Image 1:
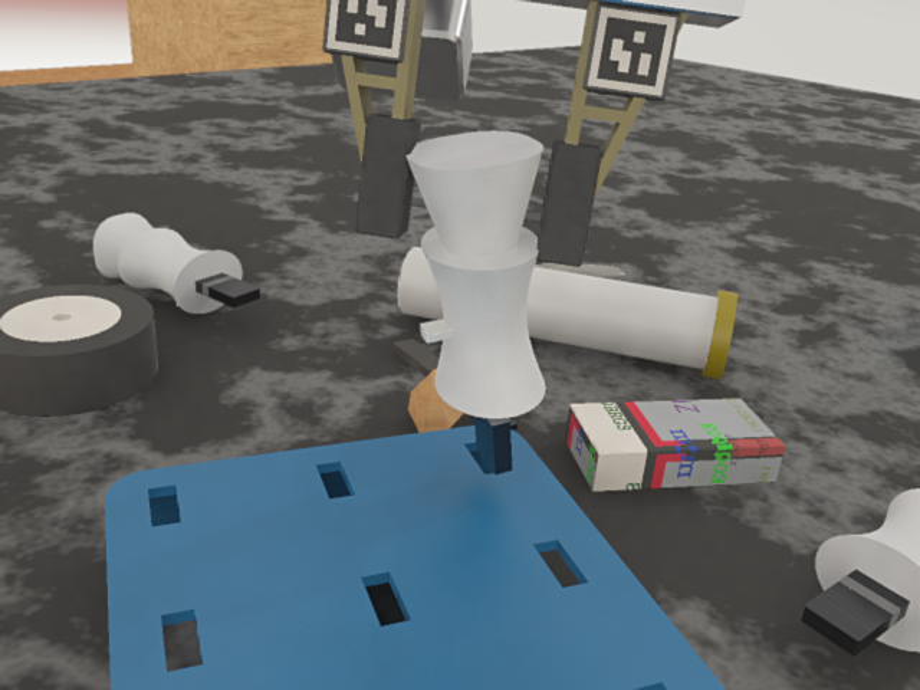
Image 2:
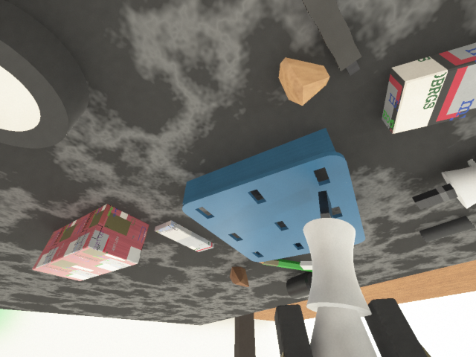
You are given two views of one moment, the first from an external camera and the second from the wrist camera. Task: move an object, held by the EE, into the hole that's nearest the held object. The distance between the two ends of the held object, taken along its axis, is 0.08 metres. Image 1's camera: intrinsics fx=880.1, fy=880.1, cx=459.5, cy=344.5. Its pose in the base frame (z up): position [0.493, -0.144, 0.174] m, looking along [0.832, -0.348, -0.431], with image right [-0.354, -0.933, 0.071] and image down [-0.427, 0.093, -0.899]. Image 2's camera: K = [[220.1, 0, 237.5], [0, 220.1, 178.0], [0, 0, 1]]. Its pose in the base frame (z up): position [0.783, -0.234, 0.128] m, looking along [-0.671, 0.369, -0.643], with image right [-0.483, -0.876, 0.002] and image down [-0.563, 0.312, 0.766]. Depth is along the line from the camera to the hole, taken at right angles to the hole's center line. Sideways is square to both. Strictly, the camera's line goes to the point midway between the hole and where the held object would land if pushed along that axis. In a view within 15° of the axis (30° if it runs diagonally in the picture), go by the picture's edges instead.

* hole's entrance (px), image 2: [322, 177]
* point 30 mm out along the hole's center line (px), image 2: [337, 223]
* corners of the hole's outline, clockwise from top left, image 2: [313, 171], [324, 167], [330, 182], [319, 185]
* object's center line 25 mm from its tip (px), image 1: [488, 374]

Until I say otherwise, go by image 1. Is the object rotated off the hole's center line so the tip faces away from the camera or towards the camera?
away
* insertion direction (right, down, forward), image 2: [0.00, -0.77, 0.64]

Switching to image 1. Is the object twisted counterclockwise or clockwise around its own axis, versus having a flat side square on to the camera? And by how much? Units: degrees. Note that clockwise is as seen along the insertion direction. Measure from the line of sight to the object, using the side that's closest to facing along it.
19° counterclockwise
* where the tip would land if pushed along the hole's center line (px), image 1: [492, 480]
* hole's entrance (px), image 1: [485, 457]

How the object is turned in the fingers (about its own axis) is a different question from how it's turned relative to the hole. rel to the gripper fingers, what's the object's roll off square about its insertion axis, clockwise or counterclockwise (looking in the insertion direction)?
counterclockwise

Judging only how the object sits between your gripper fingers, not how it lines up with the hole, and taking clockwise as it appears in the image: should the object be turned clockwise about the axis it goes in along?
Yes
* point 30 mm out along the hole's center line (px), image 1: [495, 357]

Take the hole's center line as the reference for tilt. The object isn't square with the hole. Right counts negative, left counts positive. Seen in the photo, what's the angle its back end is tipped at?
8°

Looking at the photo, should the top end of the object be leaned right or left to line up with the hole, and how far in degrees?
Right, 8°

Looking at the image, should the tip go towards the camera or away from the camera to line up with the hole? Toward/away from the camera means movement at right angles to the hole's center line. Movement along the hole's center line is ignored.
away

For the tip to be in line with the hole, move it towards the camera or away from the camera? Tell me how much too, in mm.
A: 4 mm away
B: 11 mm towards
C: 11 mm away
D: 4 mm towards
C
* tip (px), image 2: [324, 197]
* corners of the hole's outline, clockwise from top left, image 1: [463, 443], [485, 440], [507, 471], [484, 474]
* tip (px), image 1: [494, 459]
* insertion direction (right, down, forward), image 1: [-0.07, 0.90, 0.43]
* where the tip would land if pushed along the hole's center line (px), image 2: [321, 188]

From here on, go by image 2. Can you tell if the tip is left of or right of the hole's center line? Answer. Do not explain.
left

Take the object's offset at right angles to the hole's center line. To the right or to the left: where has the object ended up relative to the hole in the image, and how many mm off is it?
To the left, 2 mm
